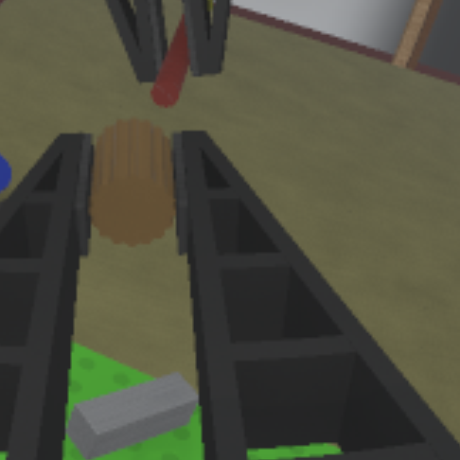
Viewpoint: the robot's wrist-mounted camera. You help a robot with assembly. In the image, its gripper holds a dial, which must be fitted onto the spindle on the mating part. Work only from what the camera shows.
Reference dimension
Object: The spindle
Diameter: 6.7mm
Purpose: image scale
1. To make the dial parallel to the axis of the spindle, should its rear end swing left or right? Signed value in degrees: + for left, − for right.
10
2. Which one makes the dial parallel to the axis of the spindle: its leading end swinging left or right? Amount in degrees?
right, 10°
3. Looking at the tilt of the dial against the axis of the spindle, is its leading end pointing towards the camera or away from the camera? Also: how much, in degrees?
away, 4°
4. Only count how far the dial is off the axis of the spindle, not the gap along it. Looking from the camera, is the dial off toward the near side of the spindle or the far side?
Far side
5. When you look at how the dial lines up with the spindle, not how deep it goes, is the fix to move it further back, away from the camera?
No
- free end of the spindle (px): [164, 94]
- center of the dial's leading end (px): [133, 151]
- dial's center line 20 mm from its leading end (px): [132, 203]
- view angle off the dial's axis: 31°
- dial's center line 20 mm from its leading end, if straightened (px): [112, 202]
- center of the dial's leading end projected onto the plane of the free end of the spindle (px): [149, 109]
